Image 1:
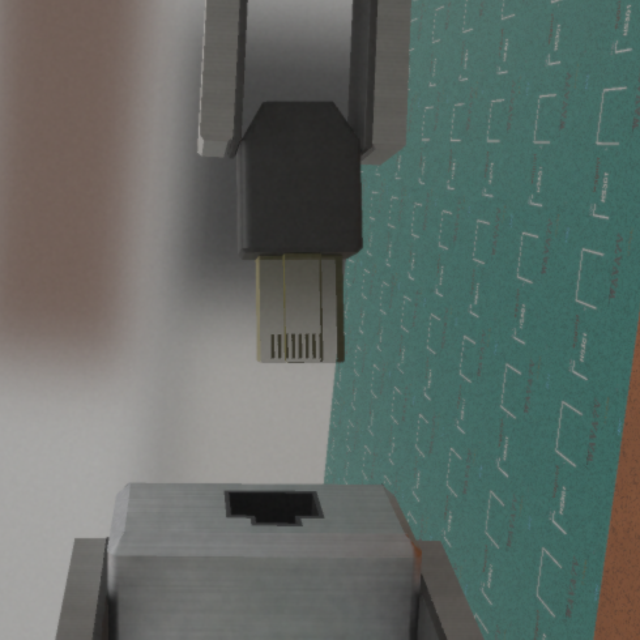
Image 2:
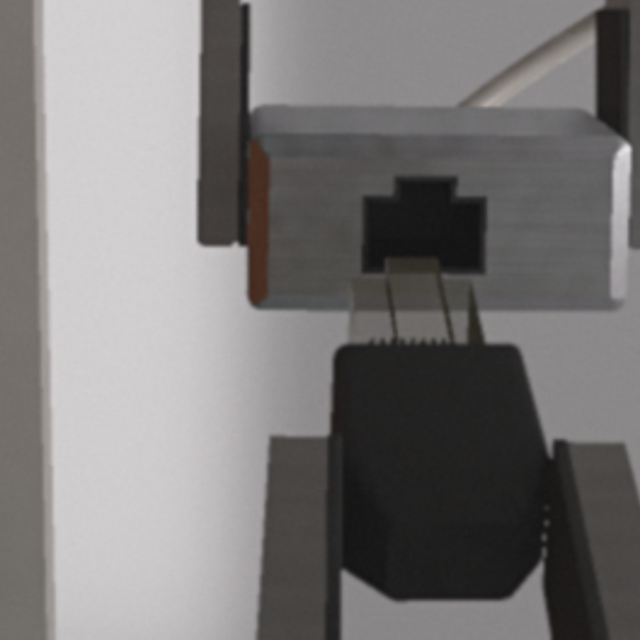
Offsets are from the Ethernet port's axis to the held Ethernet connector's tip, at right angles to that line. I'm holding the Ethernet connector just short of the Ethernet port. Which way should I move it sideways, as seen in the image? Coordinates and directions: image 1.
Left.
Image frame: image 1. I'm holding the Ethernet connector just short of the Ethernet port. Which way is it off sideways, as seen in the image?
Right.
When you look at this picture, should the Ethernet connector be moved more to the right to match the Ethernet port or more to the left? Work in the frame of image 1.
left
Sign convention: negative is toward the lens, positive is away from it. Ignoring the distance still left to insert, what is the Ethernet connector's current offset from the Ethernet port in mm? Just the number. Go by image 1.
2.8
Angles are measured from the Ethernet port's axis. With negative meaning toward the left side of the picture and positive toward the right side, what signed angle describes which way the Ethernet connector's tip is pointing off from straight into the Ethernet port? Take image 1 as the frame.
+2°
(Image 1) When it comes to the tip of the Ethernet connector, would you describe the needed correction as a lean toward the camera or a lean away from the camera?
Away
